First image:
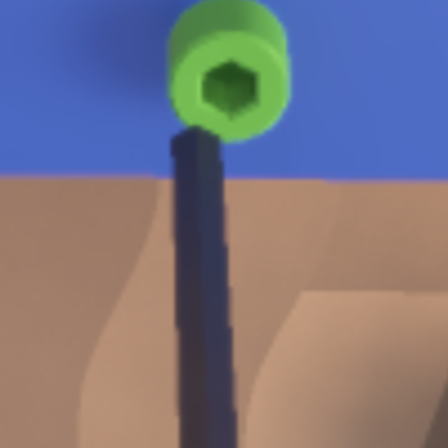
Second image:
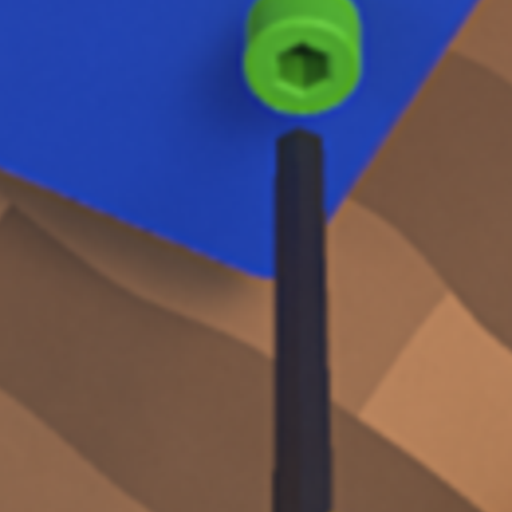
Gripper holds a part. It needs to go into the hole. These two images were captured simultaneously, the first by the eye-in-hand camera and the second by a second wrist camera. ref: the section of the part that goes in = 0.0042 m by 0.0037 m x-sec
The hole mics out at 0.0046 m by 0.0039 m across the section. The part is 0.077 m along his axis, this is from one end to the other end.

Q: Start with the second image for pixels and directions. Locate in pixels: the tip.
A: [299, 147]
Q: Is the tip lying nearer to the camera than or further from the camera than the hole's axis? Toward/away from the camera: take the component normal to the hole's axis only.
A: further
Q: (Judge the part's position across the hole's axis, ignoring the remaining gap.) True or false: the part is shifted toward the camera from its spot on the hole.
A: False
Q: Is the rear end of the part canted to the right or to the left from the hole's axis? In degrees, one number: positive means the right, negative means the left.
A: 0.8
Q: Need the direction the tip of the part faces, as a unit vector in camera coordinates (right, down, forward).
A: [-0.01, -0.48, 0.88]
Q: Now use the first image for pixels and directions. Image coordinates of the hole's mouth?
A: [228, 90]
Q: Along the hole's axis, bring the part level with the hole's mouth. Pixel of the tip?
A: [195, 103]
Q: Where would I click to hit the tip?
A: [196, 147]
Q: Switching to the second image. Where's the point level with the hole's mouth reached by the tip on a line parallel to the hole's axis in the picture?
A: [300, 98]
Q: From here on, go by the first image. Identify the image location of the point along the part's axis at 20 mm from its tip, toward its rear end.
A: [202, 301]
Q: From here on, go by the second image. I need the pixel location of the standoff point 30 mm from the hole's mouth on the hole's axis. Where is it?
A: [299, 319]
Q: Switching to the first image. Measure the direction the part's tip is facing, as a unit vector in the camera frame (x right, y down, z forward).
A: [-0.02, -0.69, 0.72]
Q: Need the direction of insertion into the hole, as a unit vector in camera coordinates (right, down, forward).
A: [-0.01, -0.69, 0.73]
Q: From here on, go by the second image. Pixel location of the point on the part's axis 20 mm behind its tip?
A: [301, 316]
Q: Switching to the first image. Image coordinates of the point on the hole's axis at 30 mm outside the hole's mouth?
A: [238, 313]
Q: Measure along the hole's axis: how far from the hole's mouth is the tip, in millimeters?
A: 7 mm
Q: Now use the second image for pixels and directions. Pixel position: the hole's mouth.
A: [302, 69]
